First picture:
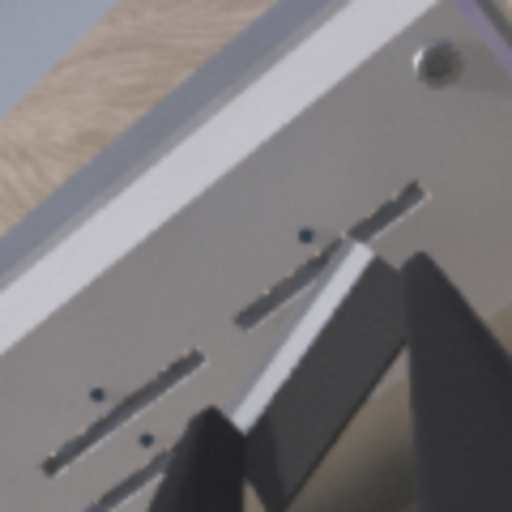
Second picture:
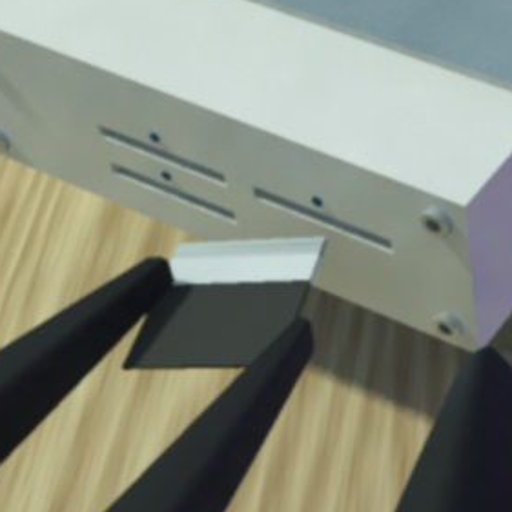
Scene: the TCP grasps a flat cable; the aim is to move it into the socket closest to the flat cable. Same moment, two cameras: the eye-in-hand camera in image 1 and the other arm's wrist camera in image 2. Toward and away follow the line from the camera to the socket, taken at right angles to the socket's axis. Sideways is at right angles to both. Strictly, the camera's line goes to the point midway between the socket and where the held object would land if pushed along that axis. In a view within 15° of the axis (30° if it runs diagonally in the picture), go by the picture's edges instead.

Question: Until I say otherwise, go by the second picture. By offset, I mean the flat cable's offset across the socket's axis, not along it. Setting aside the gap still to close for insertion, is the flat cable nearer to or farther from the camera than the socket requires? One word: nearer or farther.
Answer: farther
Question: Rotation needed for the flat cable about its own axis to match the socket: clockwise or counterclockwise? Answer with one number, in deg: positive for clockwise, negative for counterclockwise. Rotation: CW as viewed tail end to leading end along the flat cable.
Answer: 12
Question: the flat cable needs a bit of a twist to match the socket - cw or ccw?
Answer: cw
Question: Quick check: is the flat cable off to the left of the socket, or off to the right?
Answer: It's off to the left.
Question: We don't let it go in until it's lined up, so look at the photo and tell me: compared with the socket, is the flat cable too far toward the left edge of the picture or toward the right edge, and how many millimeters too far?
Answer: Toward the left edge, 6 mm
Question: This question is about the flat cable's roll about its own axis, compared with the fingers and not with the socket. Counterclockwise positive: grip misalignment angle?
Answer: +11°
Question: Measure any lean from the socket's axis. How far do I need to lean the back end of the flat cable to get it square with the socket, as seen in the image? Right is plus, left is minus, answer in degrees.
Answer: -16°
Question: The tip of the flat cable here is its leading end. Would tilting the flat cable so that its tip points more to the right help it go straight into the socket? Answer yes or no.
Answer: yes
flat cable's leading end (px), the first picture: (283, 332)
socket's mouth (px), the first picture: (328, 259)
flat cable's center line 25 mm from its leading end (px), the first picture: (345, 400)
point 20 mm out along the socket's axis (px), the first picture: (330, 337)
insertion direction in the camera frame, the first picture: [0.00, -0.52, 0.85]
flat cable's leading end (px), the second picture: (252, 242)
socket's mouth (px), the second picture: (321, 219)
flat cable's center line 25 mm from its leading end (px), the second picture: (205, 351)
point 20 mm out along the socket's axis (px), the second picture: (251, 291)
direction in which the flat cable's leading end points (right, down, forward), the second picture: [0.15, -0.76, 0.64]
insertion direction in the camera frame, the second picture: [0.48, -0.66, 0.58]
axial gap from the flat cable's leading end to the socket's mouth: 0.010 m
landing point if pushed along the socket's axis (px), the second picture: (288, 206)
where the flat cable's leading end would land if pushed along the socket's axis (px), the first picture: (285, 293)
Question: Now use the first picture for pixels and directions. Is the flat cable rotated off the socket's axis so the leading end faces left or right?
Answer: left
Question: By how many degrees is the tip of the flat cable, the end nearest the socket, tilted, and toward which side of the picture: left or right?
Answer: 16° to the left
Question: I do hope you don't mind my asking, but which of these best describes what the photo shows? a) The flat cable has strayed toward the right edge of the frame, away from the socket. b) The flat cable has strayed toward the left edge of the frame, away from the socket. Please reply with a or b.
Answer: b
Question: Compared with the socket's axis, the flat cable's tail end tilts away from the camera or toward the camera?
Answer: toward
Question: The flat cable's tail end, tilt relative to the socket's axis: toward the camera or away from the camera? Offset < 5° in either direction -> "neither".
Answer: toward
